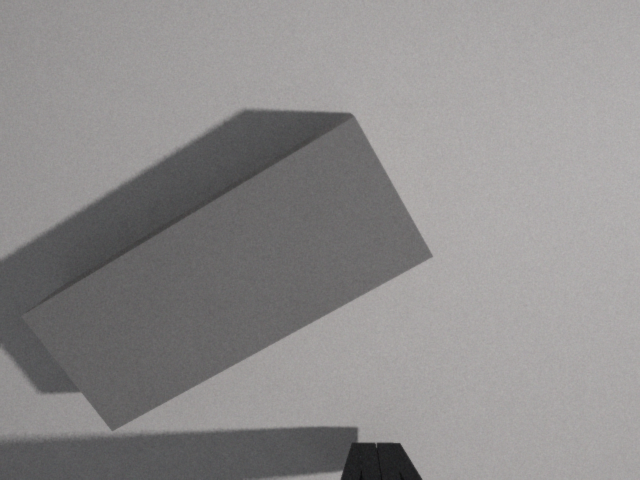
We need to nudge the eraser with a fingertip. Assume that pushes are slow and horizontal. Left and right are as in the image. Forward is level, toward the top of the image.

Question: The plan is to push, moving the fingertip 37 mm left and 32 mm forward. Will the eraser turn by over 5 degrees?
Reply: Yes.
